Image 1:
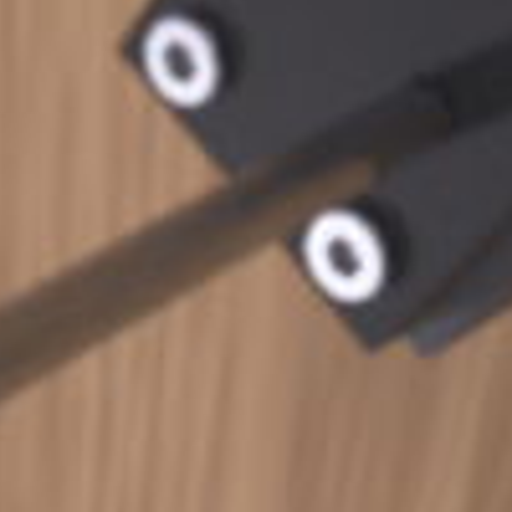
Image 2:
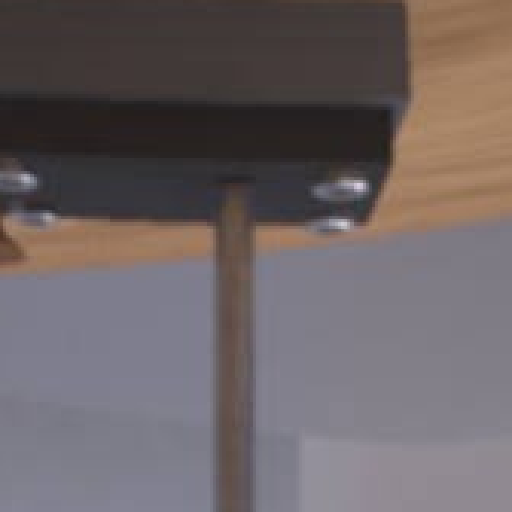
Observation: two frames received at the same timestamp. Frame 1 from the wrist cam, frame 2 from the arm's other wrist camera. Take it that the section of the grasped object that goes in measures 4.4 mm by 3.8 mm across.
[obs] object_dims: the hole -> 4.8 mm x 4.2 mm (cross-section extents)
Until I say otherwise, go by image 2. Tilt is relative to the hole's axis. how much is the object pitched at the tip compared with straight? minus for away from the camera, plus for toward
-3°
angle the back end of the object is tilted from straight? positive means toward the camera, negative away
+3°
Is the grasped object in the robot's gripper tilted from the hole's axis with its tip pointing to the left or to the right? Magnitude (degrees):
0°
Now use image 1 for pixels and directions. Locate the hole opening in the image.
[426, 110]
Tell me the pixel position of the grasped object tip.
[426, 112]
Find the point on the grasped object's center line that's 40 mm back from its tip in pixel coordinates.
[14, 345]
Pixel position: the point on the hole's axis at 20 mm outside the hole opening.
[237, 195]
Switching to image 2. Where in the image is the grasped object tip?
[235, 183]
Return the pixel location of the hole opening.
[236, 182]
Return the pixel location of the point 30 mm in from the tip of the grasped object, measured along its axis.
[234, 442]
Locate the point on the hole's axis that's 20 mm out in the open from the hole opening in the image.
[233, 352]
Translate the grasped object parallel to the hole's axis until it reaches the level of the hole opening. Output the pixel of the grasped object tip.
[235, 181]
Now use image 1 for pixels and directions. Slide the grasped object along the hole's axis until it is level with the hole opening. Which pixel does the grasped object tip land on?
[428, 111]
